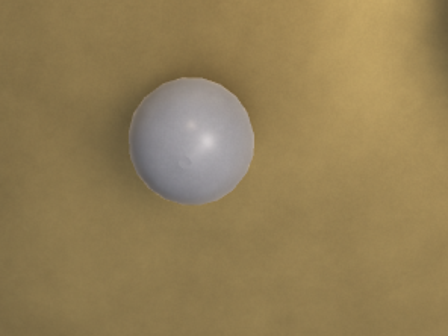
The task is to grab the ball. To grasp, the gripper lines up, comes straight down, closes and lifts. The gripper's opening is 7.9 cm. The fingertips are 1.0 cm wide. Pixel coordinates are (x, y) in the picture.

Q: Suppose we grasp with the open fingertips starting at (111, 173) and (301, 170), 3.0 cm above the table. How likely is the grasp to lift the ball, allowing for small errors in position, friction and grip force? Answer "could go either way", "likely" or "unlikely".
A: likely
